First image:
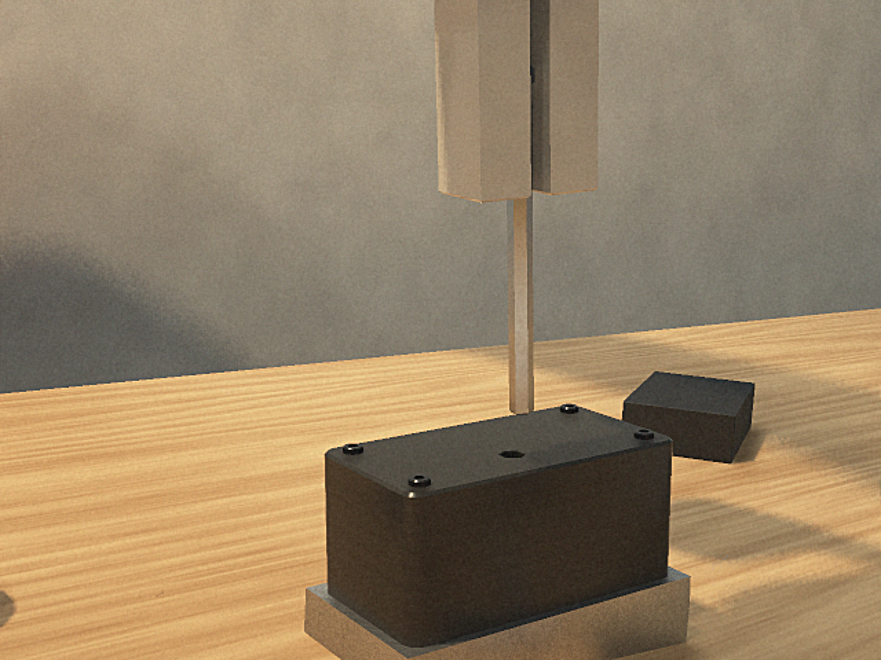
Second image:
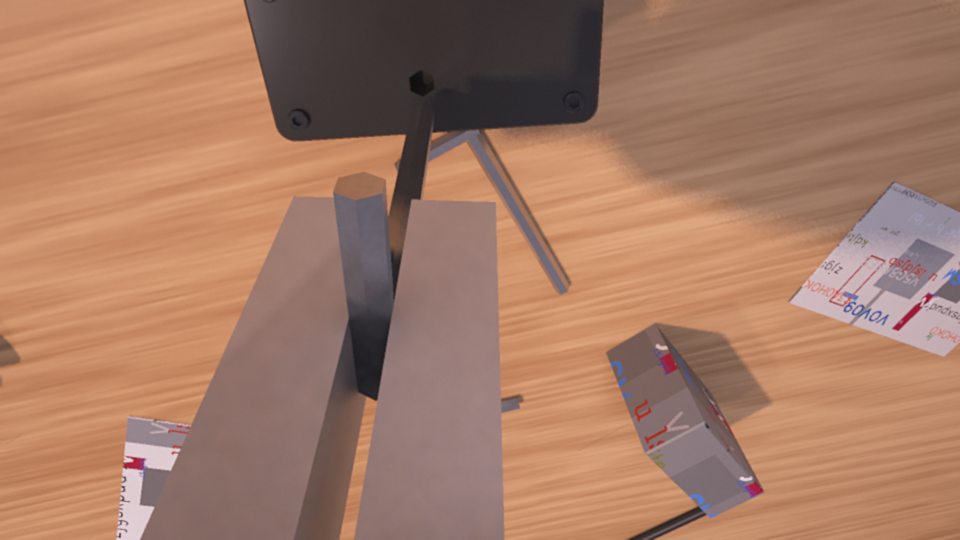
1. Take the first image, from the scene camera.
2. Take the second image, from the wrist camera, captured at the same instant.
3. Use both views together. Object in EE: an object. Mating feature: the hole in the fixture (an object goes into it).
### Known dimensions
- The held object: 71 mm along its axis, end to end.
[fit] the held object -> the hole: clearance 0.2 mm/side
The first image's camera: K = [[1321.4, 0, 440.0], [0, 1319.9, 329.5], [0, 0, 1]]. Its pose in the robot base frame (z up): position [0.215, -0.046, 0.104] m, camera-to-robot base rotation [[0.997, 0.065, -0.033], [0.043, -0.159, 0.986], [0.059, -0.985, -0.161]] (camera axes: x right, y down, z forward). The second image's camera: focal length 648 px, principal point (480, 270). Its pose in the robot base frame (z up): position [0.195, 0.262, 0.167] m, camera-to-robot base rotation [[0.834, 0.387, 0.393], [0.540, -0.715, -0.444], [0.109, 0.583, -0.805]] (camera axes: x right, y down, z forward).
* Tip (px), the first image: (521, 411)
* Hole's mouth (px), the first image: (512, 454)
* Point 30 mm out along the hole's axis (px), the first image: (513, 313)
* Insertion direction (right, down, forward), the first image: [0.00, 0.98, 0.20]
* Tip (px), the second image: (422, 115)
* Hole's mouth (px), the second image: (421, 84)
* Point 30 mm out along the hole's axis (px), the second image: (415, 147)
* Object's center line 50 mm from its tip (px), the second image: (395, 270)
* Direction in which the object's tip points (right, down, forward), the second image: [0.01, -0.61, 0.79]
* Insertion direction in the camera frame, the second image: [-0.03, -0.59, 0.81]
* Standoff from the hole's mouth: 0.0098 m
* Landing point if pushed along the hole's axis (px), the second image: (424, 96)
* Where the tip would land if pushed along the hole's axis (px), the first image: (521, 457)
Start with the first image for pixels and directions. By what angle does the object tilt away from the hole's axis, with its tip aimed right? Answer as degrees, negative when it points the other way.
1.1
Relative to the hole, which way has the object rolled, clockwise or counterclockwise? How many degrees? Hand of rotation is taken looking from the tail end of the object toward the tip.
Clockwise, 4.7°
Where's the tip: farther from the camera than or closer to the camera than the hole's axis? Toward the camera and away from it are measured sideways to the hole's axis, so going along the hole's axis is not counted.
Closer
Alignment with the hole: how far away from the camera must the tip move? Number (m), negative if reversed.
0.0020
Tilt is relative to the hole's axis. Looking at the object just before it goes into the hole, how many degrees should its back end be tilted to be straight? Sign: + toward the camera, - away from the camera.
-2.5°
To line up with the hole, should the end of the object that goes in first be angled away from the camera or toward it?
toward
